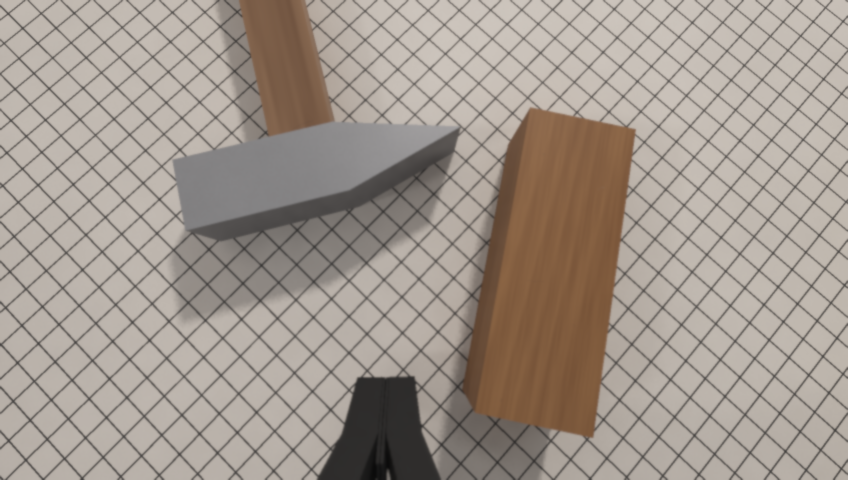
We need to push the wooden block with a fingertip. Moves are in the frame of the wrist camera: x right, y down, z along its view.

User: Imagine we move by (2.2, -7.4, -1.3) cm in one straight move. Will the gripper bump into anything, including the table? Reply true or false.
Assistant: false

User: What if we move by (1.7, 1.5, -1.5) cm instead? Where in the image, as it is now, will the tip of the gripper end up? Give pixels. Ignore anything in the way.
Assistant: (434, 460)
